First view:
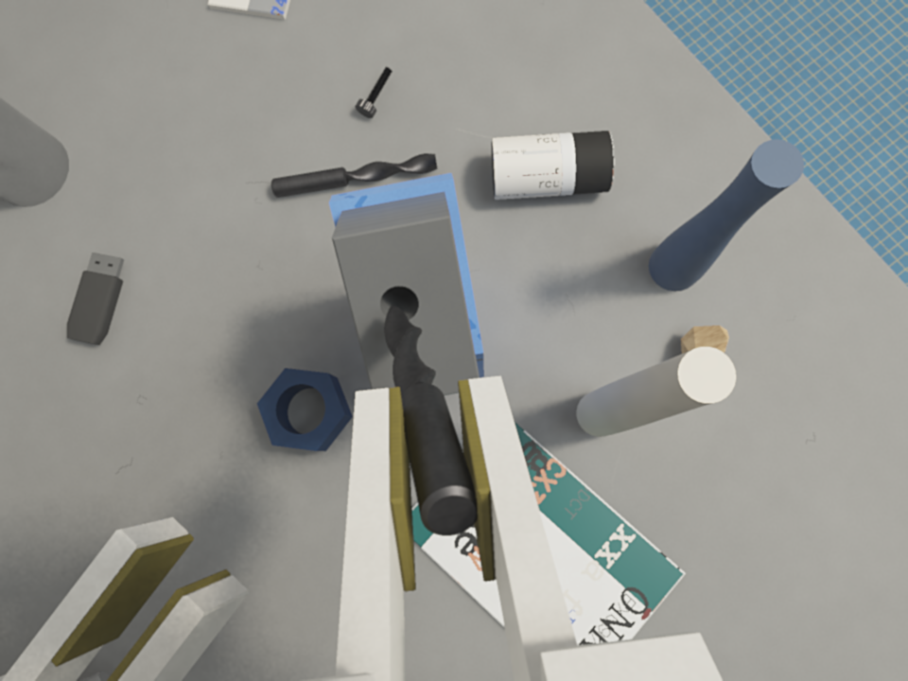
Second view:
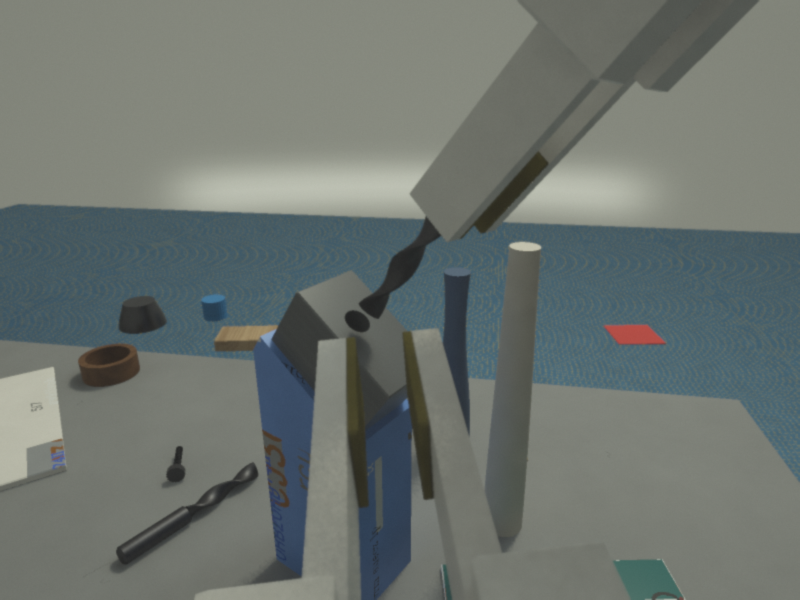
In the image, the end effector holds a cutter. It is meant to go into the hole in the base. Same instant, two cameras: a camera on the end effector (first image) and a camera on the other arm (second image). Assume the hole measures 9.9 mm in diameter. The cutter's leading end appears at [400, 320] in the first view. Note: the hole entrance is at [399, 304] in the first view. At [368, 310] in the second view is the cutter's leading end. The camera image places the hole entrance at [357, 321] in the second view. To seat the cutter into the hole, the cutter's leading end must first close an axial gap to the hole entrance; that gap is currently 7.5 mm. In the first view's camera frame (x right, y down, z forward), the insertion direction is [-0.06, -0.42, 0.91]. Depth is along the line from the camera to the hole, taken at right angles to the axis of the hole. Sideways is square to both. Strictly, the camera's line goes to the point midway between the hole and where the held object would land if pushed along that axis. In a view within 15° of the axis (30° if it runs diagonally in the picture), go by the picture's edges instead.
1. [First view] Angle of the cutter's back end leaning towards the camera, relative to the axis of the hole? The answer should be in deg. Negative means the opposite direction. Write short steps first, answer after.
If it were straight, the cutter would be seen about 23° from end-on
It's seen about 22° from end-on
Its back end leans 23 - 22 = 1° towards the camera, so its leading end points away from the camera
Answer: 1

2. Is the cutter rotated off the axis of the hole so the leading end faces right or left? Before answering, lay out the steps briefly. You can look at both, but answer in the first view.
Leading end at [400, 320]
50 mm back along its center line: [427, 425]
If it were straight, that would be at [396, 431]
The difference has a component of 31.0 px right
At about 5.67 px/mm, that's 31.0 / 5.67 = 5.5 mm
Its back end leans asin(5.5 / 50) = 6° that way, so its leading end points left
Answer: left

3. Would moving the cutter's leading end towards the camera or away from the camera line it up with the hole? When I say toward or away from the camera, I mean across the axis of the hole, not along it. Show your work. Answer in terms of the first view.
The first view: leading end at [400, 320], hole at [399, 304]
The second view: leading end at [368, 310], hole at [357, 321]
Let g be the gap along the axis, d the offset away from the first view's camera, and s the offset to the right in the first view
s ≈ 0.2 mm
In the first view it looks 4.0 mm out along the axis: 0.37 g + 0.93 d = 4.0
In the second view it looks 5.1 mm out along the axis: 0.74 g - 0.38 d + 0.56 s = 5.1
Solving: g = 7.4 mm, d = 1.3 mm
Answer: towards

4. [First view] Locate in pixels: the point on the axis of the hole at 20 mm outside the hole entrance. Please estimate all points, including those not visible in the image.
[398, 336]

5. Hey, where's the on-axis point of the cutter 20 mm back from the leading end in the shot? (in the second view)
[399, 270]

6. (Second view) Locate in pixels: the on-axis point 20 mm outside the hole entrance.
[382, 284]

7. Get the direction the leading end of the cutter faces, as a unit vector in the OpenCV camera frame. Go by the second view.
[-0.53, 0.66, 0.53]

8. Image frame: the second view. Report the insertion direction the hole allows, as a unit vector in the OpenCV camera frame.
[-0.46, 0.64, 0.62]

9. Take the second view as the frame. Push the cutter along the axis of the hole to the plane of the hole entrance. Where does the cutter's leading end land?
[359, 324]

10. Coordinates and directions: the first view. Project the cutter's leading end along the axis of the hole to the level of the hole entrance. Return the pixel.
[400, 309]
